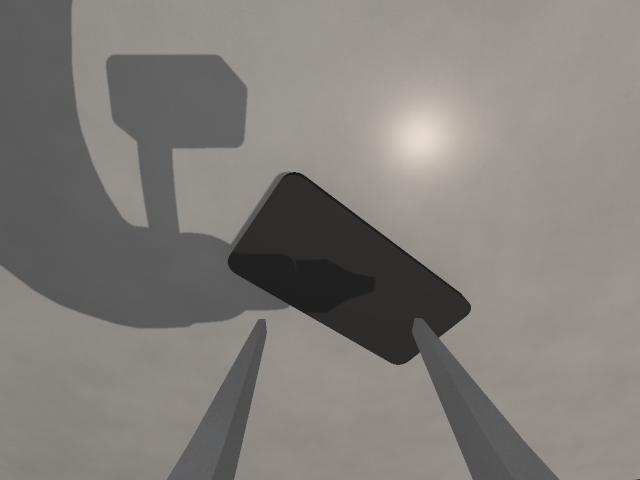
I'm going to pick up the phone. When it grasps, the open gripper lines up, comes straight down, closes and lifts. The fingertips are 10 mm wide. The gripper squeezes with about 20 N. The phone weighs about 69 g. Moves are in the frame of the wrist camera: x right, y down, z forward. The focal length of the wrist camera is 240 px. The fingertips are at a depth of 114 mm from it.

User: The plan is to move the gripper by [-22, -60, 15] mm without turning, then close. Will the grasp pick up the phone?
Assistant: No.

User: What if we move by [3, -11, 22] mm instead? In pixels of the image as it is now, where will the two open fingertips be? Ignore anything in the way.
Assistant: [280, 291] and [403, 290]

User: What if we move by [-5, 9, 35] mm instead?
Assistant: [270, 320] and [382, 319]

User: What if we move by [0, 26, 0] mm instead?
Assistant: [266, 380] and [413, 379]

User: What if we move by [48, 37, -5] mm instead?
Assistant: [370, 411] and [523, 410]
